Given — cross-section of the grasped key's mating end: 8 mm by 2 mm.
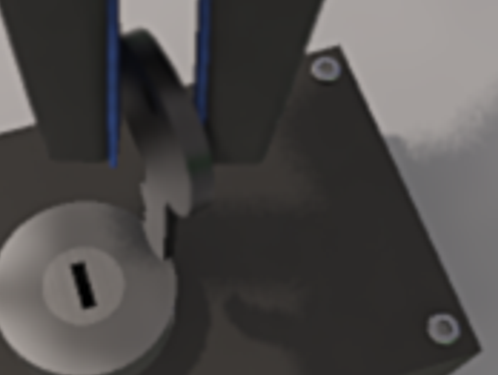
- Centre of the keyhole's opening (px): [83, 285]
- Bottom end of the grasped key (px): [157, 244]
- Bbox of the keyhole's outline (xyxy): [69, 260, 97, 310]
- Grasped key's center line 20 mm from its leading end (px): [158, 188]
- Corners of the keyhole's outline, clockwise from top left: [69, 264], [84, 260], [97, 306], [82, 310]
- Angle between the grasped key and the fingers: 34.2°
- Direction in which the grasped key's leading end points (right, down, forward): [0.02, 0.38, 0.92]
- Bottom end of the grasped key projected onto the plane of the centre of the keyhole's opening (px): [156, 269]
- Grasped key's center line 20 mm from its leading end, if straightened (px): [158, 188]
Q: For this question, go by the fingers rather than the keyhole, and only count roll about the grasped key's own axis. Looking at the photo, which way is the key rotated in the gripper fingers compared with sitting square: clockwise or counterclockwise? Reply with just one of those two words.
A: counterclockwise
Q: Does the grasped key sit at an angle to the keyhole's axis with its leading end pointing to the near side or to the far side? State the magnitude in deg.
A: 0.0°
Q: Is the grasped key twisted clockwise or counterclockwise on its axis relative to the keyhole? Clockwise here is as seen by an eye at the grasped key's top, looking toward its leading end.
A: Counterclockwise
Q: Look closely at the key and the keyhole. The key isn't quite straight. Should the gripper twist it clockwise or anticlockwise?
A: clockwise
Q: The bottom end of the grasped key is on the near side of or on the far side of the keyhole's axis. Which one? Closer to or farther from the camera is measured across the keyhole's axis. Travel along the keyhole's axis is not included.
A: Far side
